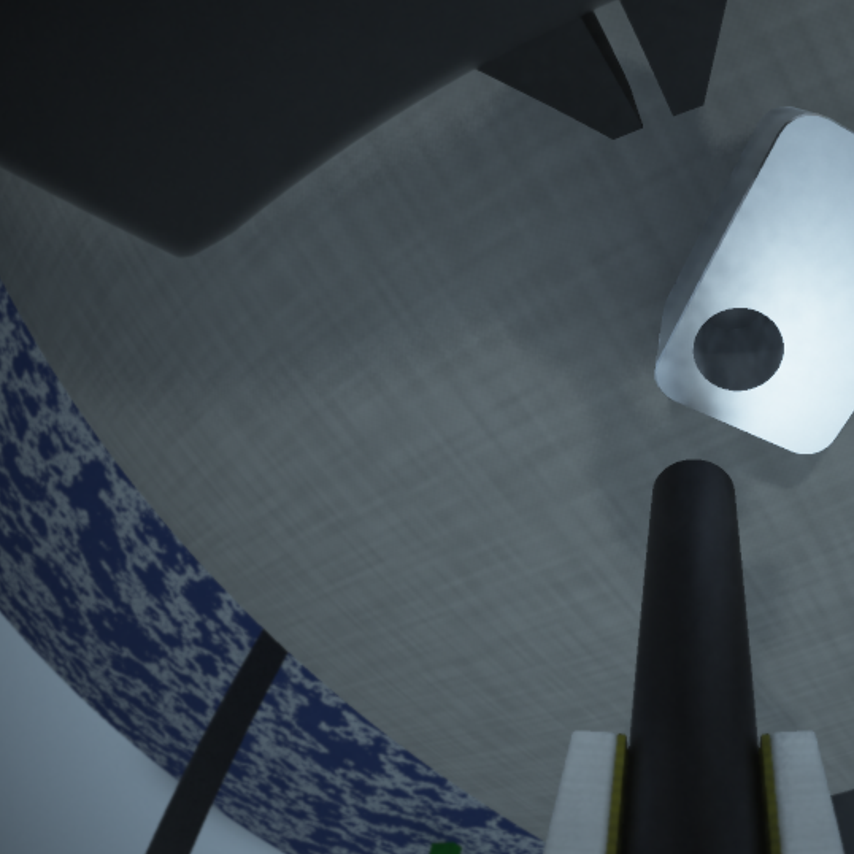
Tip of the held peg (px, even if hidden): [693, 492]
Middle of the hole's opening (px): [738, 350]
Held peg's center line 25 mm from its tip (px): [693, 550]
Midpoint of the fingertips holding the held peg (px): [693, 753]
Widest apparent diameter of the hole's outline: 91 px
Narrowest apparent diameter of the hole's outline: 83 px
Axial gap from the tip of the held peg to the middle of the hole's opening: 7.5 mm
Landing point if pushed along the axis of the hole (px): [693, 476]
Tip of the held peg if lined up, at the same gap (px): [740, 363]

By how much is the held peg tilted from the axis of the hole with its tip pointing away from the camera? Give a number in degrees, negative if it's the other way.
3

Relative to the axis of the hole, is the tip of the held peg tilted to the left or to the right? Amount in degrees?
0°

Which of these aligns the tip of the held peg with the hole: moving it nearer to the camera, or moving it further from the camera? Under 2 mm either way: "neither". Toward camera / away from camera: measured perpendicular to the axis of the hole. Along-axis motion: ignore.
Nearer

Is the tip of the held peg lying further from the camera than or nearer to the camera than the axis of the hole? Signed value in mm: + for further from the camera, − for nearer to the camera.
37.7
